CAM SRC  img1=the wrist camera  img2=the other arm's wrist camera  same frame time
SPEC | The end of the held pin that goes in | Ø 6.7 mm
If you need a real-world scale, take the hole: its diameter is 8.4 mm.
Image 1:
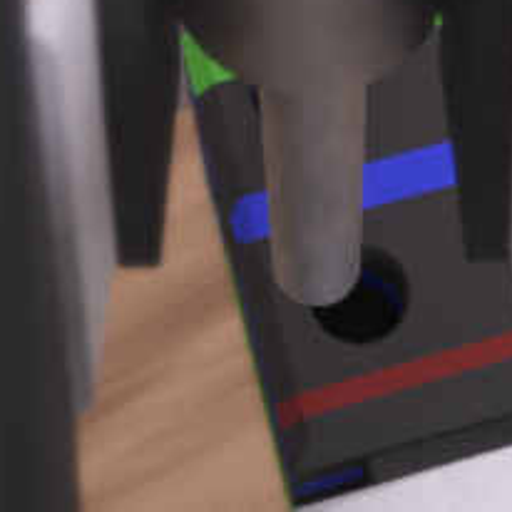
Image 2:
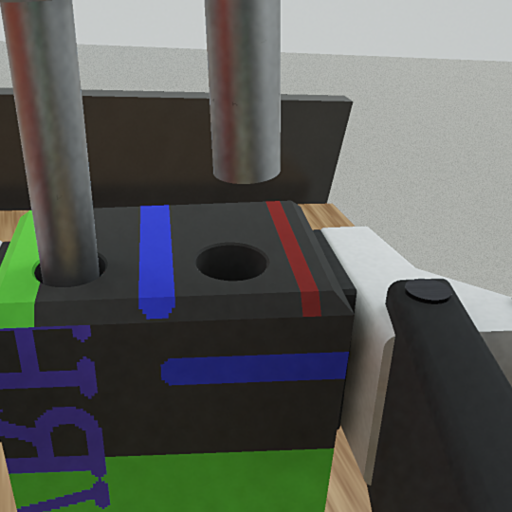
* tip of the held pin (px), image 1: [316, 263]
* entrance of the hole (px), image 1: [358, 292]
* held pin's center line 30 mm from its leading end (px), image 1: [311, 76]
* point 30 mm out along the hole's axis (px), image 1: [365, 155]
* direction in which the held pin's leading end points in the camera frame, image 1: [0.01, 0.60, 0.80]
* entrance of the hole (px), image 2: [231, 260]
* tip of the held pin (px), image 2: [246, 170]
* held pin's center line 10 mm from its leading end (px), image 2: [244, 71]
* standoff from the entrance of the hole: 12.9 mm
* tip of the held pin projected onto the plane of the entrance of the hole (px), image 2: [242, 277]
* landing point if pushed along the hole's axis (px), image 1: [317, 314]

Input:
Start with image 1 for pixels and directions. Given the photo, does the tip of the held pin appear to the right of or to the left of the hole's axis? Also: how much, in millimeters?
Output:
left, 3.4 mm

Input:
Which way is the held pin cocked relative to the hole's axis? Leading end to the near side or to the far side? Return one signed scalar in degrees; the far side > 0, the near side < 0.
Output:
-3

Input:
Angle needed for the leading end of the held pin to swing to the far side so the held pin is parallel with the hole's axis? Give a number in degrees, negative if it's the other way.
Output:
3

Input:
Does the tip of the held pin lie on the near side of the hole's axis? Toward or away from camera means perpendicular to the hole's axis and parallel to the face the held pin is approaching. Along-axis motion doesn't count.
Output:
yes

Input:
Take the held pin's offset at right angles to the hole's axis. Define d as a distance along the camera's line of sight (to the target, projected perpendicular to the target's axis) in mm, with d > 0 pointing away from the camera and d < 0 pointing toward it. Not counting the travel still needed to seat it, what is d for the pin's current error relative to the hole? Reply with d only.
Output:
-1.9
